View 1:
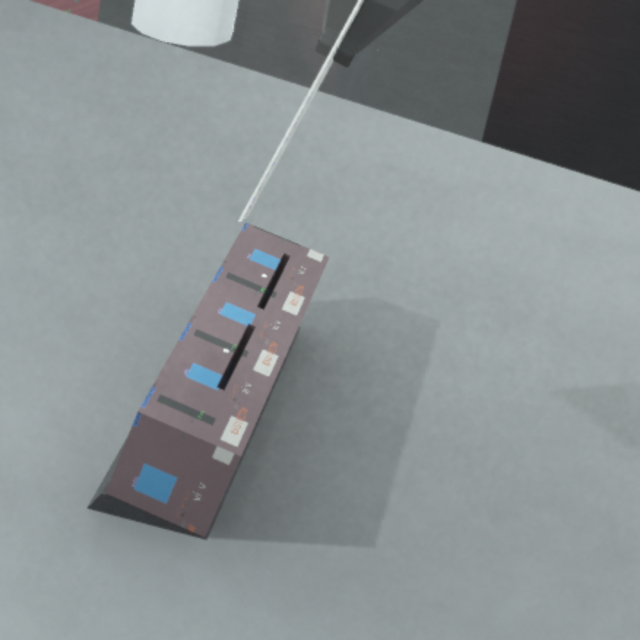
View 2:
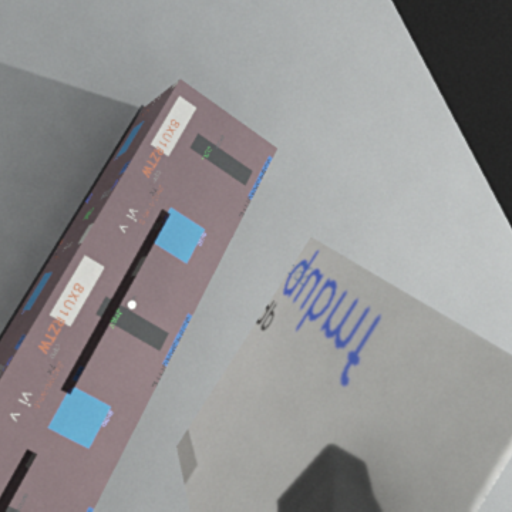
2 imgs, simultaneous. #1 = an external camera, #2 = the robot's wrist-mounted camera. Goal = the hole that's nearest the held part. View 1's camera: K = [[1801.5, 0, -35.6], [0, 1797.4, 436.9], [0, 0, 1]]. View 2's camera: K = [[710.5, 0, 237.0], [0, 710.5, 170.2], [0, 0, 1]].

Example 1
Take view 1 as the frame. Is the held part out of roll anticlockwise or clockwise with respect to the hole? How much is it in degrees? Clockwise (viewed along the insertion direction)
0.0 degrees
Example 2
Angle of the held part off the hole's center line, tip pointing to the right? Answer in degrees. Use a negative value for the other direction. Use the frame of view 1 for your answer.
-6.1
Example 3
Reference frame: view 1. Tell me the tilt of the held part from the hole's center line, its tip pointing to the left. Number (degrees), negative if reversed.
6.1
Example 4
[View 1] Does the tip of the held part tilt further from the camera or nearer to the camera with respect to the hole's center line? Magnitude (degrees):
Nearer, 20.2 degrees
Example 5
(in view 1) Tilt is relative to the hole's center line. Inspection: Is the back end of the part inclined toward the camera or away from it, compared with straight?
The back end is inclined 20.2° away from the camera.
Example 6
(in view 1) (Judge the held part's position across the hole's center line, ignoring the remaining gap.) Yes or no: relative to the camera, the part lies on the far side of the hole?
Yes
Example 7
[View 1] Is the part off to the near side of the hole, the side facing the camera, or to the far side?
far
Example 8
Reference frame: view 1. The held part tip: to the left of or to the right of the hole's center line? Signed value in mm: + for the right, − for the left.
-17.0
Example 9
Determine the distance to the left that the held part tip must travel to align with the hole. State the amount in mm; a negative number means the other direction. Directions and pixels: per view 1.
-17.0
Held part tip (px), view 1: [243, 218]
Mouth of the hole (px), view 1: [236, 355]
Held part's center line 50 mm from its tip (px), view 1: [312, 91]
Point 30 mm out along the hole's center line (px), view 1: [265, 288]
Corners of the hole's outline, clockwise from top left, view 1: [248, 323], [255, 326], [224, 390], [216, 387]
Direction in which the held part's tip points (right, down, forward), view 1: [-0.45, 0.86, 0.24]
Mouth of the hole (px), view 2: [118, 297]
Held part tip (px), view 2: [245, 341]
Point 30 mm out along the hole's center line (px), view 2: [154, 295]
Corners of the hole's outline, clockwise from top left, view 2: [162, 208], [170, 214], [70, 395], [60, 389]
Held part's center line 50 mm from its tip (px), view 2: [310, 446]
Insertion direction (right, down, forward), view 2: [-0.43, 0.17, 0.88]
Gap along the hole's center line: 50.8 mm
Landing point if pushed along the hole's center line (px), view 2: [165, 334]
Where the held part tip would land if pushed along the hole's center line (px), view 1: [195, 335]
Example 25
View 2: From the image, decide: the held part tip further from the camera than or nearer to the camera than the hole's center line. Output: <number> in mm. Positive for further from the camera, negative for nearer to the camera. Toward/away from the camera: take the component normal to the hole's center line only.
14.2
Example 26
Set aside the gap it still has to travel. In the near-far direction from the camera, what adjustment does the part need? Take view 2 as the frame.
Move it nearer the camera.
